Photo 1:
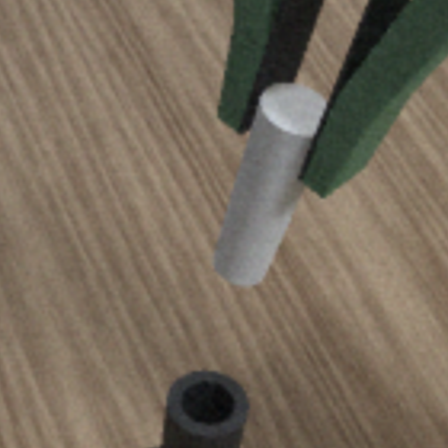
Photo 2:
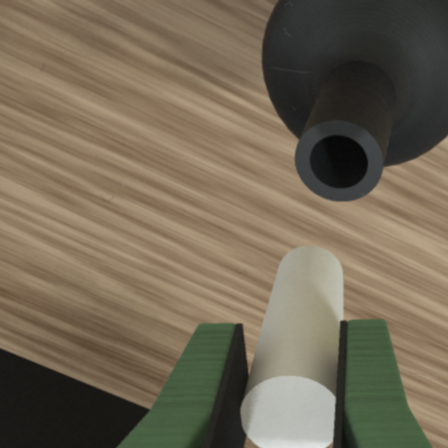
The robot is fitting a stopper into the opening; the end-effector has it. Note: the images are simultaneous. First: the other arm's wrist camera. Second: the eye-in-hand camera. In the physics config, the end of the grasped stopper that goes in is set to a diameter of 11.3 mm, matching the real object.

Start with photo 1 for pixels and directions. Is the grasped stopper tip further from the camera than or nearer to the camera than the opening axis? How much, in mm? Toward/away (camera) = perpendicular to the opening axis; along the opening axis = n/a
0.2 mm nearer
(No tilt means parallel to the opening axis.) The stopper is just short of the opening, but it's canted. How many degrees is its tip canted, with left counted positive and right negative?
+8°
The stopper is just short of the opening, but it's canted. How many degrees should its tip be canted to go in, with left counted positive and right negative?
-8°
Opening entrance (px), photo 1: (207, 402)
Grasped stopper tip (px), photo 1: (239, 265)
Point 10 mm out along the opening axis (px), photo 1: (213, 373)
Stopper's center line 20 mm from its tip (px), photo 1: (270, 181)
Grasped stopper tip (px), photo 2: (310, 274)
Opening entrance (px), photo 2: (338, 162)
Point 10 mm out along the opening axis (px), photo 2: (331, 185)
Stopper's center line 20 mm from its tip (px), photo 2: (300, 346)
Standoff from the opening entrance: 41.6 mm
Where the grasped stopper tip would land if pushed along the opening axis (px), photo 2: (344, 159)
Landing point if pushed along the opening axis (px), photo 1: (213, 404)
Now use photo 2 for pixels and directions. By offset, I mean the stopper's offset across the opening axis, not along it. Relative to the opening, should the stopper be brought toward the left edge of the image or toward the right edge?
It should be brought toward the left edge.
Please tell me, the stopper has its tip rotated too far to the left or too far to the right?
Too far to the left.
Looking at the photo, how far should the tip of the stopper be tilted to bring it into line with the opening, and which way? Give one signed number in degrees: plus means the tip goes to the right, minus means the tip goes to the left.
4°
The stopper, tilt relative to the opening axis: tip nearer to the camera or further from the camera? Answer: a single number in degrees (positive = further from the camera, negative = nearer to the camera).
6
